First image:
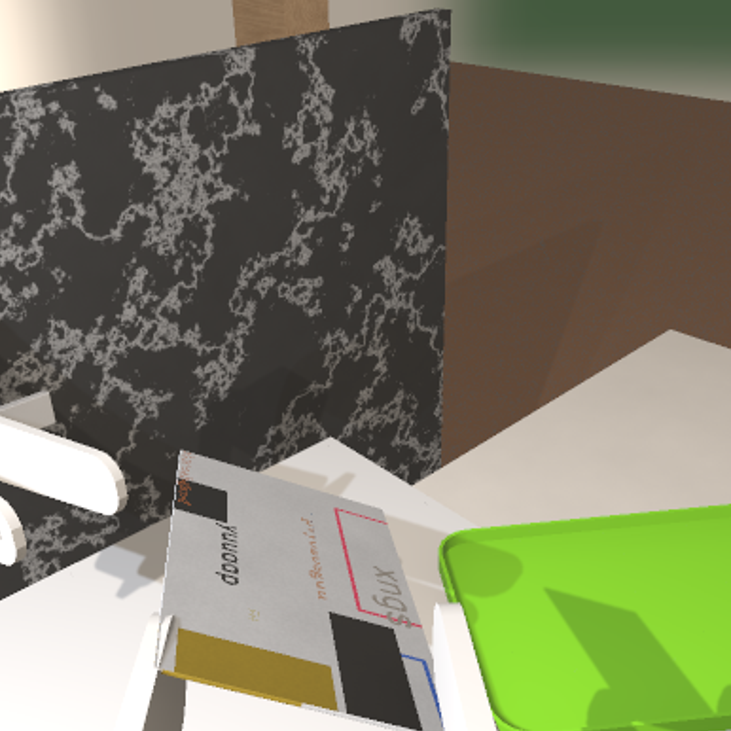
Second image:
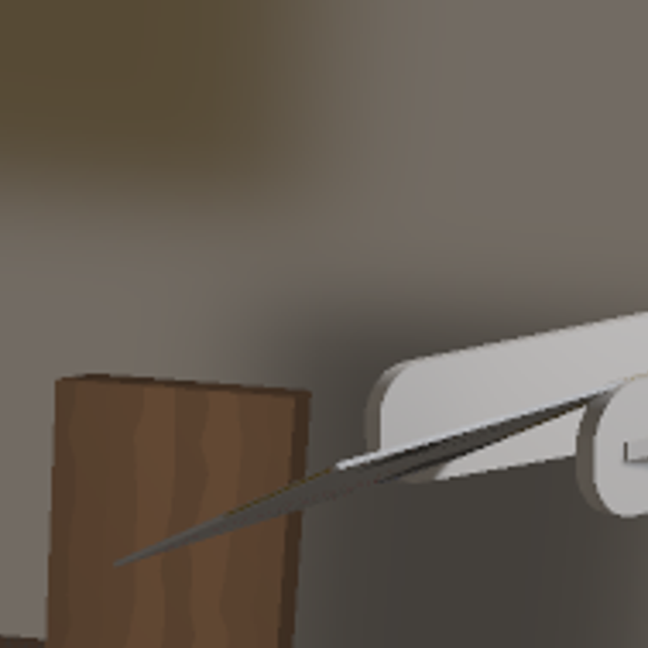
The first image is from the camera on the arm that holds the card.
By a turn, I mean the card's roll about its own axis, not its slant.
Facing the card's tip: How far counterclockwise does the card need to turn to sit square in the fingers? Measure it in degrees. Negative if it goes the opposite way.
-23

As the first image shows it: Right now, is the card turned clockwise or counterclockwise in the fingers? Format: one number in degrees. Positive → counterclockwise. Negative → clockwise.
-23

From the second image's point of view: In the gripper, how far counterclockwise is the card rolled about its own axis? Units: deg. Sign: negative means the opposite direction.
23
